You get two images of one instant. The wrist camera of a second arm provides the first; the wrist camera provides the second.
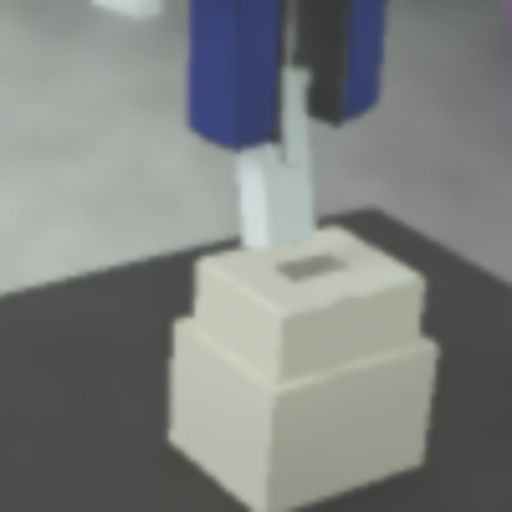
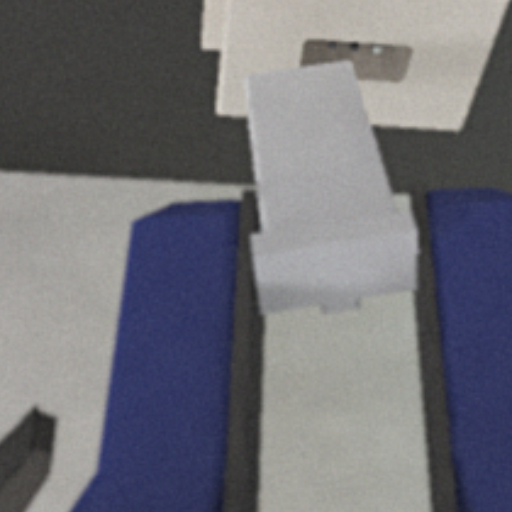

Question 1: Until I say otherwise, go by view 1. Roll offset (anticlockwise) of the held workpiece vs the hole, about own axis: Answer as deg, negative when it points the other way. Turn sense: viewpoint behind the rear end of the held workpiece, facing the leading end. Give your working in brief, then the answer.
Across its leading end, its midline runs from (267,243) to (292,243)
Matched to the hole, that would run from (269,242) to (290,243)
So it's rolled about 10° anticlockwise
So: 10
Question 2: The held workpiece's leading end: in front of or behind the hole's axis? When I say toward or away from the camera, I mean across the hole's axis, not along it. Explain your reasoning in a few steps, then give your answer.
View 1: leading end at (279,243), hole at (311,266)
View 2: leading end at (300,88), hole at (355,61)
Let g be the gap along the axis, d the offset away from view 1's camera, and s the offset to the right in view 1
s ≈ -4.3 mm
In view 1 it looks 2.7 mm out along the axis: 0.91 g + 0.42 d = 2.7
In view 2 it looks 2.1 mm out along the axis: 0.77 g - 0.42 d + 0.48 s = 2.1
Solving: g = 4.1 mm, d = -2.4 mm
So: in front
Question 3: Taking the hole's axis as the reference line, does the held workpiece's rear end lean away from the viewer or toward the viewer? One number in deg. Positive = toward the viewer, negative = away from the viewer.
-19
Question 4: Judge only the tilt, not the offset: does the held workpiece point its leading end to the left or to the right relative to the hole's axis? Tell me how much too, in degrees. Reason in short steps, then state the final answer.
Leading end at (279,243)
10 mm back along its center line: (274,166)
If it were straight, that would be at (285,171)
The difference has a component of 11.8 px to the left
At about 7.92 px/mm, that's 11.8 / 7.92 = 1.5 mm
Its rear end leans asin(1.5 / 10) = 9° that way, so its leading end points to the right
So: right, 9°
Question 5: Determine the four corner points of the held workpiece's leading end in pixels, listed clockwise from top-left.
(242,247), (291,239), (316,239), (268,247)
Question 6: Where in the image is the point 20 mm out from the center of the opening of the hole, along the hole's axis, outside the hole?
(323,124)
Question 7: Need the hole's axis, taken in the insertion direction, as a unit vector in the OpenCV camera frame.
[-0.06, 0.79, 0.61]
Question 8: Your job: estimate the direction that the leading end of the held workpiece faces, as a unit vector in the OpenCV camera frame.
[0.08, 0.94, 0.32]
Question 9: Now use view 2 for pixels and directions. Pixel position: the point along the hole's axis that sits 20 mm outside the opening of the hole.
(363,269)
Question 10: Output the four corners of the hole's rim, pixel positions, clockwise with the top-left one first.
(304,37), (414,46), (403,83), (297,75)
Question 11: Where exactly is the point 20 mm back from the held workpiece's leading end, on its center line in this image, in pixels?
(333,250)
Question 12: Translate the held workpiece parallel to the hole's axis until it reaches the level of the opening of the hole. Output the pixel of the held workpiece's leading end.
(300,51)
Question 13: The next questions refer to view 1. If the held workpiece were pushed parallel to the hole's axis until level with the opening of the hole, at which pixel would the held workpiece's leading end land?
(277,271)
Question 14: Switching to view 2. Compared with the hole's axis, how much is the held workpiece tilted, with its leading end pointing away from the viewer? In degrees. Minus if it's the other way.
19
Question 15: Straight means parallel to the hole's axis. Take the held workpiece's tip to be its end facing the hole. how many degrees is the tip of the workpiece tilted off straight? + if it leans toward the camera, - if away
-19°
